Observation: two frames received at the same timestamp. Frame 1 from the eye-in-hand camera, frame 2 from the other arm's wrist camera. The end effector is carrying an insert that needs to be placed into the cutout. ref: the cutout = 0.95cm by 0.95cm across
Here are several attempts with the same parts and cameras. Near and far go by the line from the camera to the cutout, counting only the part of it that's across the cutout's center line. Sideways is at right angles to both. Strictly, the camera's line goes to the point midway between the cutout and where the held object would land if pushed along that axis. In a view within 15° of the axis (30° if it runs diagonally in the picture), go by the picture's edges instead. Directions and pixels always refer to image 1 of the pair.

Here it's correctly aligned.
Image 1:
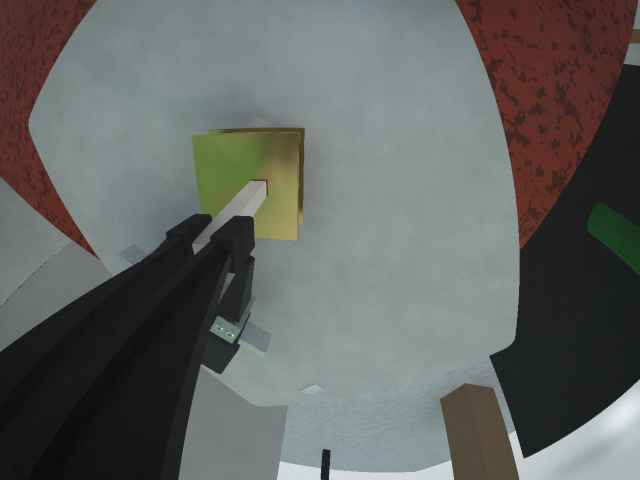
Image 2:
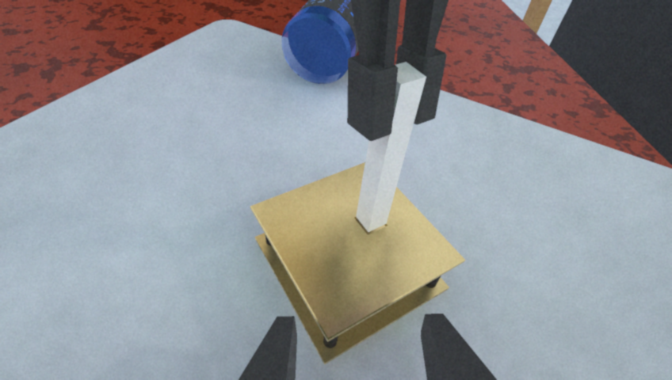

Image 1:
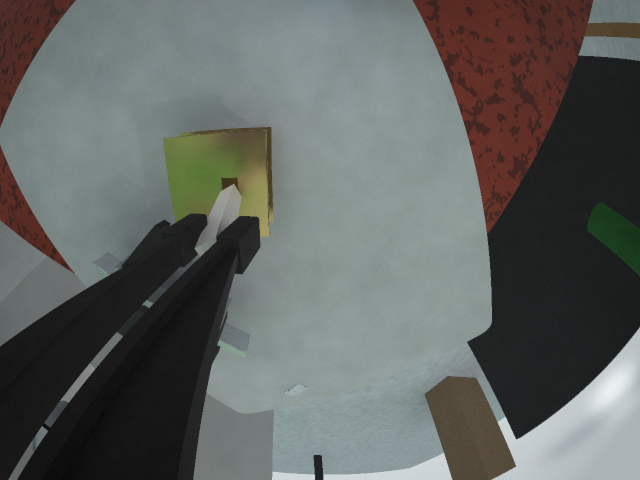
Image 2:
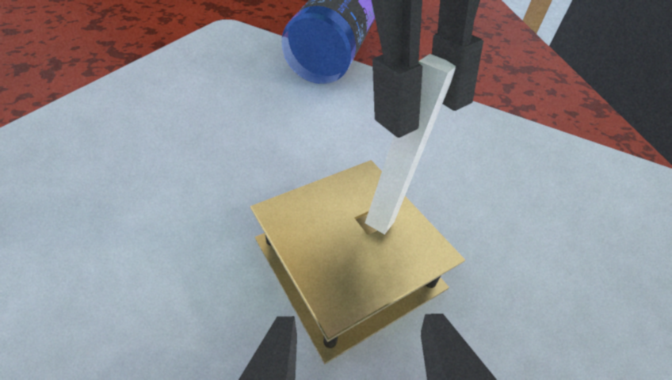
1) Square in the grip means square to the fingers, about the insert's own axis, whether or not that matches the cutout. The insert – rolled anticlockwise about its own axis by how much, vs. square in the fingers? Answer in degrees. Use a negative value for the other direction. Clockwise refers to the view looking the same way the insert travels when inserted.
26
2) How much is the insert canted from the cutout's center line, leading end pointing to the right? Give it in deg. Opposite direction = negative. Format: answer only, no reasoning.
-9
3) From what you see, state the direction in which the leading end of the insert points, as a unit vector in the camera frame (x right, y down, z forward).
[-0.22, -0.44, 0.87]
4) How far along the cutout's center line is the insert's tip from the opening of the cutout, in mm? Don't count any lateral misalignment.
2.7 mm

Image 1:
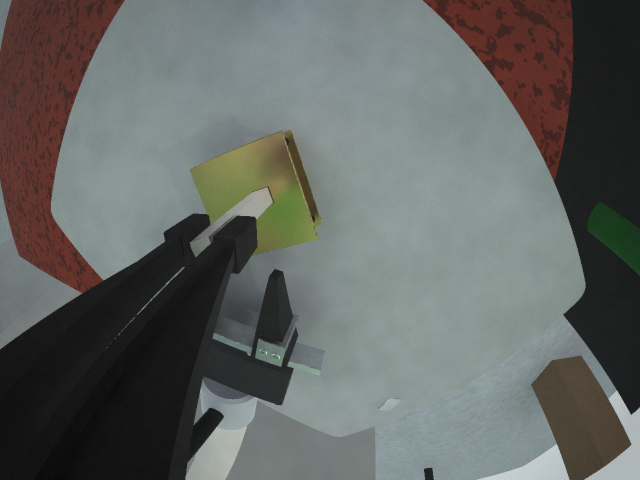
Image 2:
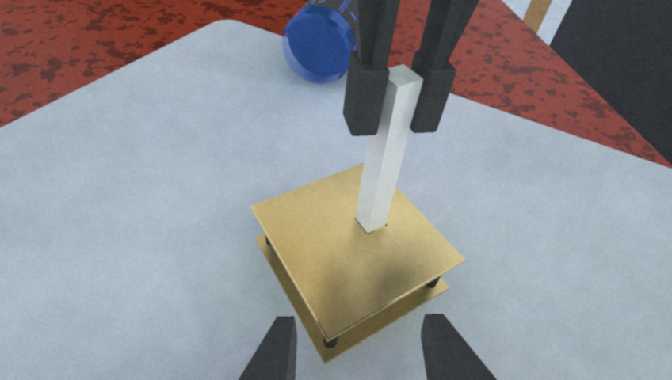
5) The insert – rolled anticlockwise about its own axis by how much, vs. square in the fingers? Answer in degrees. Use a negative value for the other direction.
20
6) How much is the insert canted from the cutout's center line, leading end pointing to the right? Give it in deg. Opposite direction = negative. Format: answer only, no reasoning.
0
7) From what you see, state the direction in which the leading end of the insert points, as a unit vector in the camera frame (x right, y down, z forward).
[0.10, -0.41, 0.91]
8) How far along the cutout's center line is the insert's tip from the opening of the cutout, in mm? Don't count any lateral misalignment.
0.2 mm

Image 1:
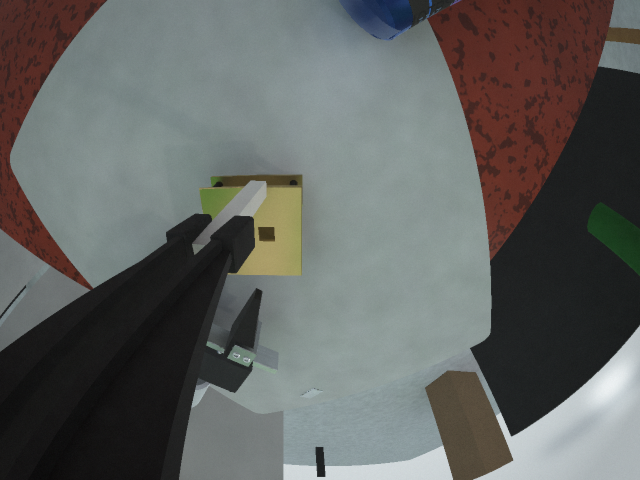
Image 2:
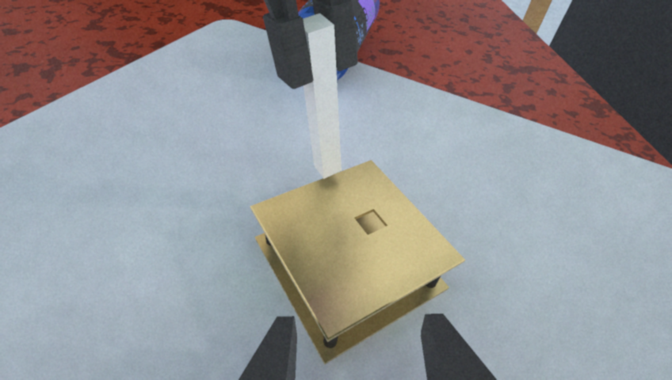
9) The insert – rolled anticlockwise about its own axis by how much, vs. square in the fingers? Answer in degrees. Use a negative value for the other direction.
-1
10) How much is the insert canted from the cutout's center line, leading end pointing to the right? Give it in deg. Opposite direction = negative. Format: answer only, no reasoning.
7
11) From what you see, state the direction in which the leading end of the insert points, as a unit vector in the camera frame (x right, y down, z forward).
[0.06, -0.50, 0.86]
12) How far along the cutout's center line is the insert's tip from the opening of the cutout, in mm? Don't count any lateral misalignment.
4.0 mm

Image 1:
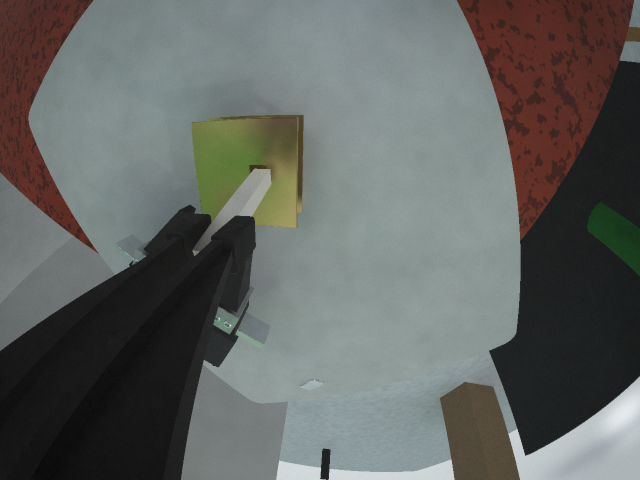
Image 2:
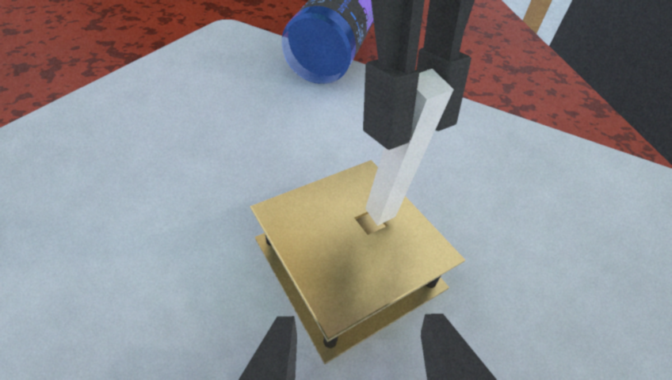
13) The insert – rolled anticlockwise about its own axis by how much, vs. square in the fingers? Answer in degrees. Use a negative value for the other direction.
0
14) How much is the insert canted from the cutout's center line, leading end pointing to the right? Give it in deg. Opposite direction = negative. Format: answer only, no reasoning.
3
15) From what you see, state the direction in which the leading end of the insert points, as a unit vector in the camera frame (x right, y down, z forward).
[0.12, -0.61, 0.78]
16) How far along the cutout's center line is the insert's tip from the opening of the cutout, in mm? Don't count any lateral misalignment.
3.6 mm
